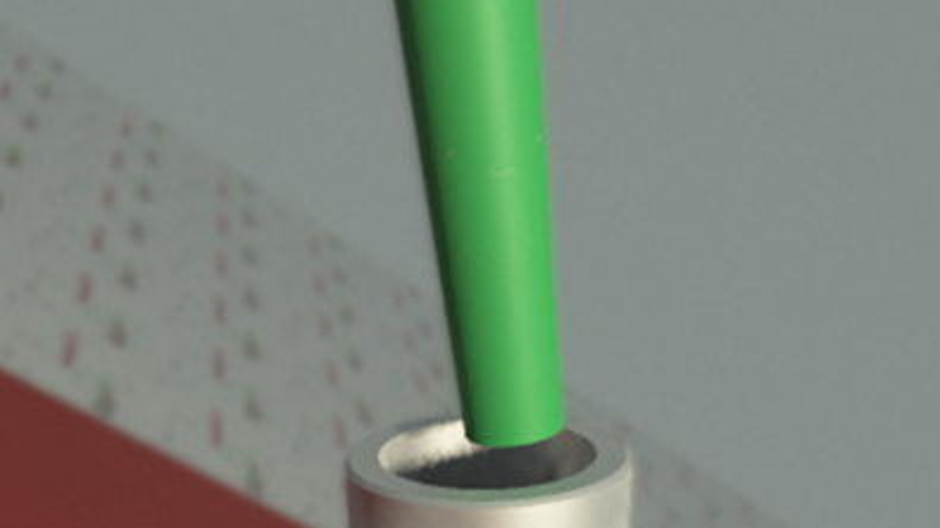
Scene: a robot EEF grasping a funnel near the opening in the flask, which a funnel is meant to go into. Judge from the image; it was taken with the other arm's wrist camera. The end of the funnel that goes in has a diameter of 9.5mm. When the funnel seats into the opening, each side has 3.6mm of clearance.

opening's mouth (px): [487, 452]
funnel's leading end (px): [514, 429]
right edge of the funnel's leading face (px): [563, 423]
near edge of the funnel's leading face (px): [514, 445]
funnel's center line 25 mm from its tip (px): [473, 72]
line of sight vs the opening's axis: 71°
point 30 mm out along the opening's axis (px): [482, 13]
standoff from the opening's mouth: 1.6 mm
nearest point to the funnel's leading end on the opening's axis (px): [487, 432]
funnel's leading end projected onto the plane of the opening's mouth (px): [514, 449]
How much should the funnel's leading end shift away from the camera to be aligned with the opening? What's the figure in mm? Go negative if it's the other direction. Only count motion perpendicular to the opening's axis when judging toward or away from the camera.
-0.5
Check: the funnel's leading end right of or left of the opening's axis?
right
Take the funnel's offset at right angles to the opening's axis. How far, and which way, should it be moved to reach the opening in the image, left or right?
2.0 mm left
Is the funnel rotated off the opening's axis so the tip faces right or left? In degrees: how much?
right, 6°
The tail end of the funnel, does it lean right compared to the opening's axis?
no
